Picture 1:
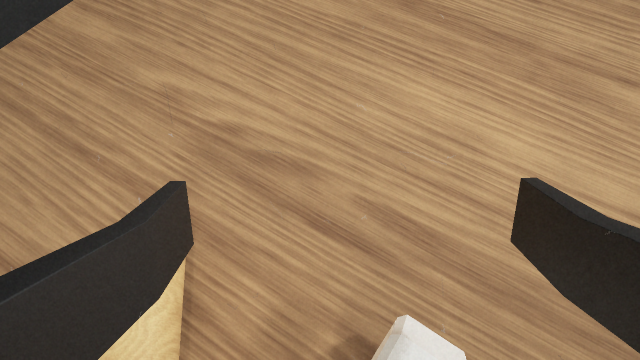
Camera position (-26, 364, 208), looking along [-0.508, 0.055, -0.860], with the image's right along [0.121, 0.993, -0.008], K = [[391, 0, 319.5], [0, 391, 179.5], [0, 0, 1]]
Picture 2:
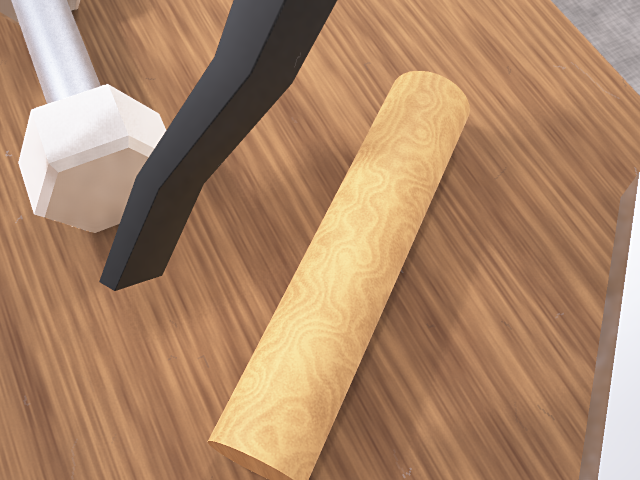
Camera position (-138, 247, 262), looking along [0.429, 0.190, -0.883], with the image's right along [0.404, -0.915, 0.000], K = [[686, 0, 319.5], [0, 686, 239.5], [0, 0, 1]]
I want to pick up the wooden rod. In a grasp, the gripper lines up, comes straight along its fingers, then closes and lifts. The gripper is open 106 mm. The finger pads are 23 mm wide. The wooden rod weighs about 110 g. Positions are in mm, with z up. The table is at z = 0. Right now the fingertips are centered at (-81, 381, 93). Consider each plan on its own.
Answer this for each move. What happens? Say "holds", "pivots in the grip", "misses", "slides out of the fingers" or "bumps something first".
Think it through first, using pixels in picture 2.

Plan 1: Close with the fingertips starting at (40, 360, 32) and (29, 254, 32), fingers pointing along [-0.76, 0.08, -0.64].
Open fingertips: (249, 66) and (471, 166)
Their height above the table: 32 mm
Way in: clear.
The fingers overlap it by 20 mm from their tips.
Width at the pads: 35 mm
Once gripped, the pads press on it about 20° from head-on.
Weight: about 110 g
Center of mass: (354, 259)
The pads can hold that.
Answer: holds

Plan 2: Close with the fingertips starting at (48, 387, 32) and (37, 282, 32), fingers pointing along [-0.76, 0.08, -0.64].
Open fingertips: (202, 35) and (414, 129)
Their height above the table: 32 mm
Way in: a finger hits the wooden rod at (439, 87).
Answer: bumps something first

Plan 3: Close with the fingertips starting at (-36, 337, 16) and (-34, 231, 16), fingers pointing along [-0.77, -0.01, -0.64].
Open fingertips: (218, 241) and (469, 338)
Their height above the table: 16 mm
Way in: clear.
The fingers overlap it by 46 mm from their tips.
Width at the pads: 36 mm
Once gripped, the pads press on it head-on.
Weight: about 110 g
Center of mass: (354, 259)
The pads can hold that.
Answer: holds

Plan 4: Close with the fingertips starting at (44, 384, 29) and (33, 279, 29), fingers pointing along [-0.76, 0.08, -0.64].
Open fingertips: (206, 47) and (417, 142)
Their height above the table: 29 mm
Way in: a finger hits the wooden rod at (446, 90).
Answer: bumps something first

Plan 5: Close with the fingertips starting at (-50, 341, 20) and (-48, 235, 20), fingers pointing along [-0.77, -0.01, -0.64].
Open fingertips: (193, 261) and (451, 362)
Their height above the table: 20 mm
Way in: clear.
The fingers overlap it by 39 mm from their tips.
Width at the pads: 36 mm
Once gripped, the pads press on it head-on.
Weight: about 110 g
Center of mass: (354, 259)
The pads can hold that.
Answer: holds
